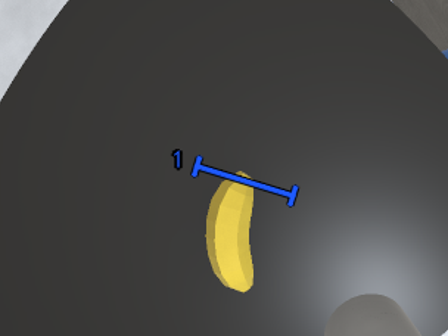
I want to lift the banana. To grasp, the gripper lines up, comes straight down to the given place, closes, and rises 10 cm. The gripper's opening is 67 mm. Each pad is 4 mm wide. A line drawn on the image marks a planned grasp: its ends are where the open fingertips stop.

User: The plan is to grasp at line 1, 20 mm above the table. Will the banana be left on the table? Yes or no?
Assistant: Yes
